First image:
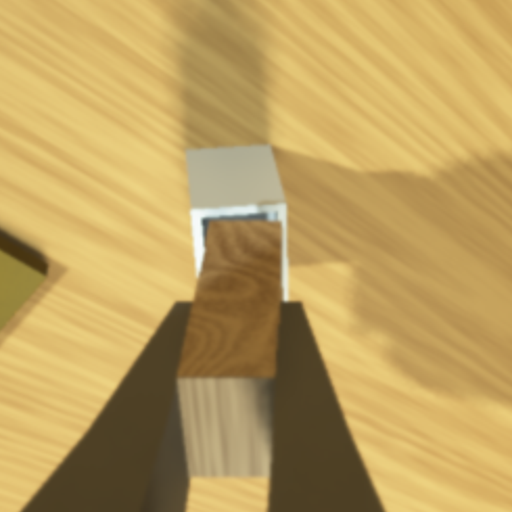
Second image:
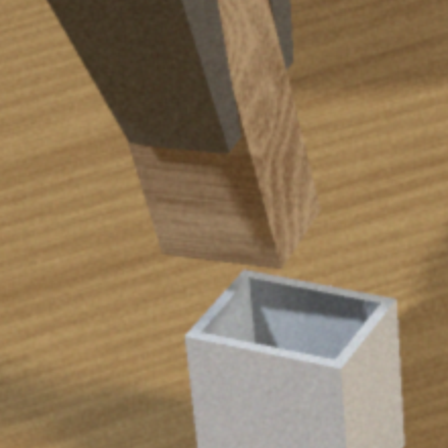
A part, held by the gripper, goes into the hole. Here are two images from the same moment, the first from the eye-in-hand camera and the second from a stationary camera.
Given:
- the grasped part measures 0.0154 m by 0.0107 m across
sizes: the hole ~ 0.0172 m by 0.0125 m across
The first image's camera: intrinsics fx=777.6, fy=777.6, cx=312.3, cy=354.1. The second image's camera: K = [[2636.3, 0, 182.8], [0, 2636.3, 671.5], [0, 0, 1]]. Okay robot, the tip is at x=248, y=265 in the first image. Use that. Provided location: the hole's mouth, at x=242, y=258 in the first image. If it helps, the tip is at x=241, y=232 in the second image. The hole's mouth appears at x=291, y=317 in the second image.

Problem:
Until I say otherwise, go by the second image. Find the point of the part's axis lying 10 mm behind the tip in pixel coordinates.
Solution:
x=221, y=161
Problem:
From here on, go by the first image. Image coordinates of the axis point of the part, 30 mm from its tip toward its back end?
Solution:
x=234, y=391
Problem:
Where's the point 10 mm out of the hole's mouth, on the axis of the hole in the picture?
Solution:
x=248, y=294
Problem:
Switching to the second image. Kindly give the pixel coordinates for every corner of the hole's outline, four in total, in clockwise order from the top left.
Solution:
x=248, y=277, x=381, y=303, x=335, y=360, x=200, y=332
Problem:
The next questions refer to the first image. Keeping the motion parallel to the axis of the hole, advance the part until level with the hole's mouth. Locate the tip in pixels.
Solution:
x=241, y=230
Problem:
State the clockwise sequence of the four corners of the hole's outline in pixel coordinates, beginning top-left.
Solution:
x=200, y=217, x=278, y=211, x=279, y=296, x=208, y=303
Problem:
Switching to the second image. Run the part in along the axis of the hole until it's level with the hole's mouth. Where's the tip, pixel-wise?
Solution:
x=248, y=308
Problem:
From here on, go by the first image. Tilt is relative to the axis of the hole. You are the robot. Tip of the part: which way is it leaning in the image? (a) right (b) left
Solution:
a
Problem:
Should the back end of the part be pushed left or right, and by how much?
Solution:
Right, 9°
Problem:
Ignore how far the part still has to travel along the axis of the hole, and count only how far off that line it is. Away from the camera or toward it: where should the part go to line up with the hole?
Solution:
Away from it
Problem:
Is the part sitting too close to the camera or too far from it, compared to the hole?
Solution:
Too close
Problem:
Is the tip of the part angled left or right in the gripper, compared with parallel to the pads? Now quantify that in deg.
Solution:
0°
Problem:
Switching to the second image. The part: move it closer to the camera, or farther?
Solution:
Closer
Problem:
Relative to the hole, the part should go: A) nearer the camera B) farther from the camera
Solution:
A
